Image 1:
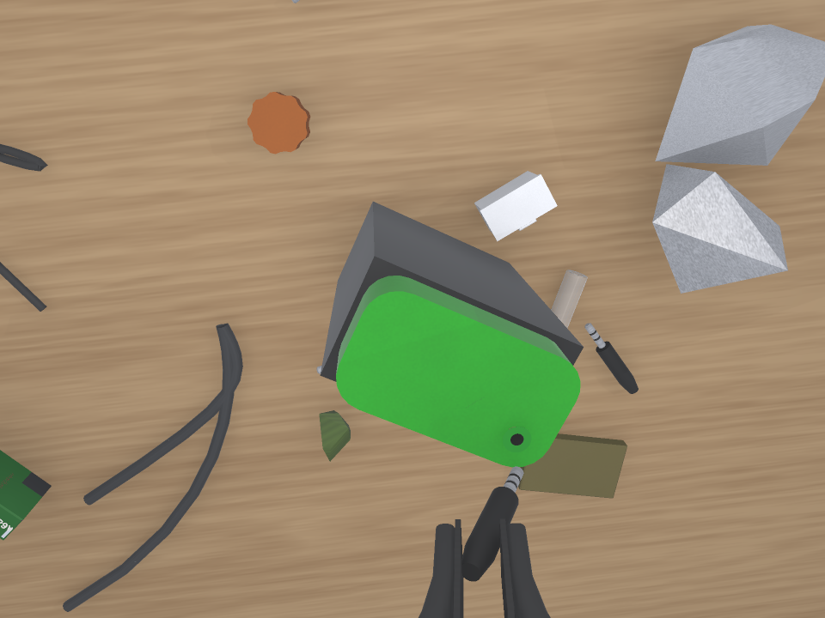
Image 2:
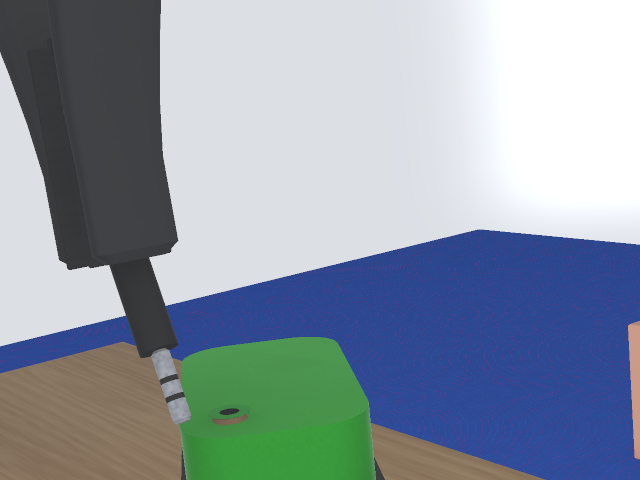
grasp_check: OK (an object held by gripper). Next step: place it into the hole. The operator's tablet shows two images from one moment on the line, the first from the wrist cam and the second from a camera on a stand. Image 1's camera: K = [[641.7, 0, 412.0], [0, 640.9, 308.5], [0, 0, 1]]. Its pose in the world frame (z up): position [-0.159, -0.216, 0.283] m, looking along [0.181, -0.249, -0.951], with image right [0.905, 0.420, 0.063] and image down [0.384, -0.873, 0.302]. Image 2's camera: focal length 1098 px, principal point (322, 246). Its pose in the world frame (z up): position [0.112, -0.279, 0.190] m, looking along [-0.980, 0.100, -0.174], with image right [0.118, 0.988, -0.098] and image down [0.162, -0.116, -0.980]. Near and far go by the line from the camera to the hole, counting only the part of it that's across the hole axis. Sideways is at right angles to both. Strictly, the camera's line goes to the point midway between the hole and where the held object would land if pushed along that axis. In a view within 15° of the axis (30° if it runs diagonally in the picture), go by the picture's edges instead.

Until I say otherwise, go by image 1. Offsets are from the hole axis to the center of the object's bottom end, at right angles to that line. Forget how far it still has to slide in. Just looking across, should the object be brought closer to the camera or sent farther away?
closer
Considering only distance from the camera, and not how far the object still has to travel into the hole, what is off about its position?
It is too far from the camera
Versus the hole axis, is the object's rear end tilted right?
No
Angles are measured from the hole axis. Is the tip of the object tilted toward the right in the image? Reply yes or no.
yes
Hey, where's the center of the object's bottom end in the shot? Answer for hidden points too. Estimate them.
(517, 471)
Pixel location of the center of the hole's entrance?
(517, 439)
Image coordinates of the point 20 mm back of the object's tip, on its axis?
(498, 512)
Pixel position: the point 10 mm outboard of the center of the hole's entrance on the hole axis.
(525, 458)
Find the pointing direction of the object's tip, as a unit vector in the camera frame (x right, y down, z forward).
[0.39, -0.31, 0.87]
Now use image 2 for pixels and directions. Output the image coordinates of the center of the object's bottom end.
(183, 422)
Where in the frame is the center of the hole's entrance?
(229, 411)
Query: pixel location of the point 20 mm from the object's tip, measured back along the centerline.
(149, 320)
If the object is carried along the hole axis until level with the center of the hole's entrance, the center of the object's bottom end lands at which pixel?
(183, 425)
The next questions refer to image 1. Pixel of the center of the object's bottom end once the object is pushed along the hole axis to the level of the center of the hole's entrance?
(517, 469)
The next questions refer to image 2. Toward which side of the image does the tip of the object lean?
Right
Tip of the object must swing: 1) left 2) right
1
